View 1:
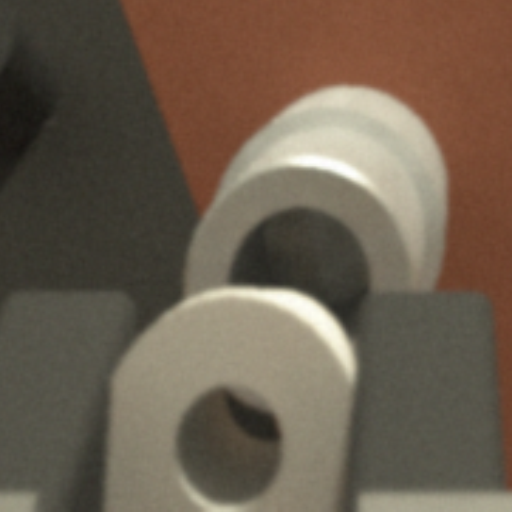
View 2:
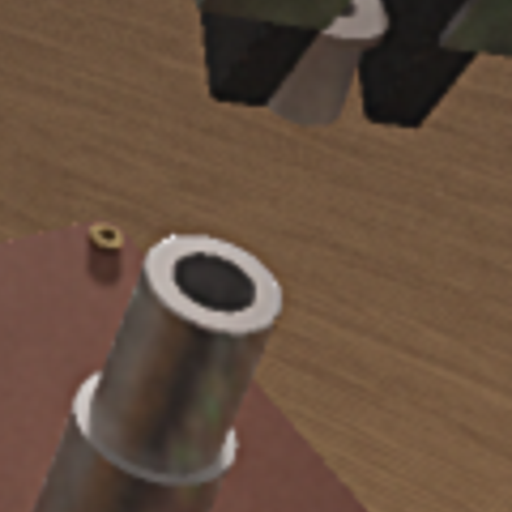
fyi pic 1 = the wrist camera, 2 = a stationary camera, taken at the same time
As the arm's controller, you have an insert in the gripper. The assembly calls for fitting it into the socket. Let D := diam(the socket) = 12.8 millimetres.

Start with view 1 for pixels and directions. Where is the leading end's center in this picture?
(271, 387)
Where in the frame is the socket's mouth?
(299, 286)
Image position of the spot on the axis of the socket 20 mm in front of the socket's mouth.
(273, 336)
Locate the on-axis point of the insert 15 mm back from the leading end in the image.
(233, 440)
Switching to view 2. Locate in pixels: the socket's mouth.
(214, 282)
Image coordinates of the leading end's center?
(300, 100)
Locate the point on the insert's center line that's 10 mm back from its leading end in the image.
(320, 42)
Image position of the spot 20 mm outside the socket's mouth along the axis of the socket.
(257, 176)
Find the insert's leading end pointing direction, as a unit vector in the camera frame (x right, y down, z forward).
[-0.26, 0.82, 0.51]
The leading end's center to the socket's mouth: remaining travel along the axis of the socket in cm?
3.4 cm
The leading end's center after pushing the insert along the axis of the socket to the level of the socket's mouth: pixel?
(224, 284)
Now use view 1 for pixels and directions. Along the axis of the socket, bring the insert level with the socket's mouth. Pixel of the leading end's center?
(316, 289)
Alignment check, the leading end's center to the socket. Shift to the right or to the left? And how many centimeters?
Left, 0.2 cm
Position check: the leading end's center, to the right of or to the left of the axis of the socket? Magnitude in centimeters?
Right, 0.2 cm
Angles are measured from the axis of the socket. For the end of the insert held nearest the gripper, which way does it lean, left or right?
left
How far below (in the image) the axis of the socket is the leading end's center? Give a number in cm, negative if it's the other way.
0.0
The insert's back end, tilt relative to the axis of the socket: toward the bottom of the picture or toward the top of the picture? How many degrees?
Up, 2.1 degrees
